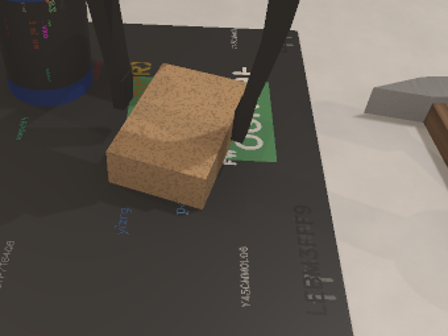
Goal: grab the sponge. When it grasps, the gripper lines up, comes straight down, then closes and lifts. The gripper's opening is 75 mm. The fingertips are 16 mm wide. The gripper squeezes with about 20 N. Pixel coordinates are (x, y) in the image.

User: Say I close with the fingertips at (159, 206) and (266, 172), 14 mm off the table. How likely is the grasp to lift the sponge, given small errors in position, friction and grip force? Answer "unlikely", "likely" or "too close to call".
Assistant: unlikely
